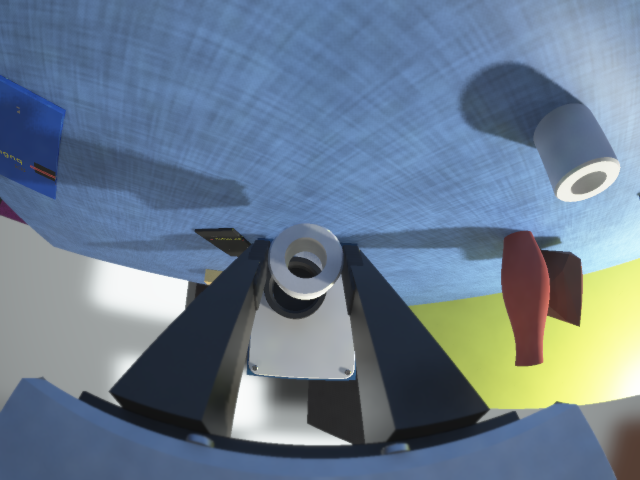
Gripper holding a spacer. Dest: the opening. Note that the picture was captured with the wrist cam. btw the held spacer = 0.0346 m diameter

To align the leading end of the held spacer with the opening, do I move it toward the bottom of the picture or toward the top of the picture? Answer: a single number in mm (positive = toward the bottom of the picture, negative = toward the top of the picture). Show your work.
Leading end at x=305, y=268, opening at x=295, y=287
Gap along the axis ≈ 51.7 mm
Pushed straight in, it lands at x=304, y=284
Its miss has a component of 3.1 px toward the top of the picture
Scale that way ≈ 1.32 px/mm
Offset = 3.1 / 1.32 = 2.3 mm
=> +2.3
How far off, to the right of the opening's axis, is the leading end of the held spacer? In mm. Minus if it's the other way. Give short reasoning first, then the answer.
Leading end at x=305, y=268, opening at x=295, y=287
Gap along the axis ≈ 51.7 mm
Pushed straight in, it lands at x=304, y=284
Its miss has a component of 9.1 px to the right
Scale that way ≈ 1.35 px/mm
Offset = 9.1 / 1.35 = 6.7 mm
=> +6.7
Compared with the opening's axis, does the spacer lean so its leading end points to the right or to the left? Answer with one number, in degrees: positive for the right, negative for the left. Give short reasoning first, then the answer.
Leading end at x=305, y=268
20 mm back along its center line: x=305, y=260
If it were straight, that would be at x=305, y=258
The difference has a component of 0.0 px to the left
At about 2.1 px/mm, that's 0.0 / 2.1 = 0.0 mm
Its back end leans asin(0.0 / 20) = 0° that way
=> 0
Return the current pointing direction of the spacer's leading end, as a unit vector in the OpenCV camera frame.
[-0.07, 0.28, 0.96]
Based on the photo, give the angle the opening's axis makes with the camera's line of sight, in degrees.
9
